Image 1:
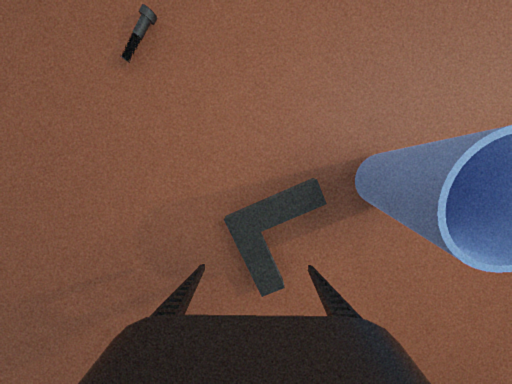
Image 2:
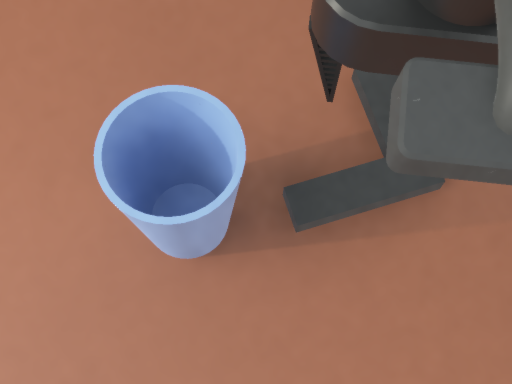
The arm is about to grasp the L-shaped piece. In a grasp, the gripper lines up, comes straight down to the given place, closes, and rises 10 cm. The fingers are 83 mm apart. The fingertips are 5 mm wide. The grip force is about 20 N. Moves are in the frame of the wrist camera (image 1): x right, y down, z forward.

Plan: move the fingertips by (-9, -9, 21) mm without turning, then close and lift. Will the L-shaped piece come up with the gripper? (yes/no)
no
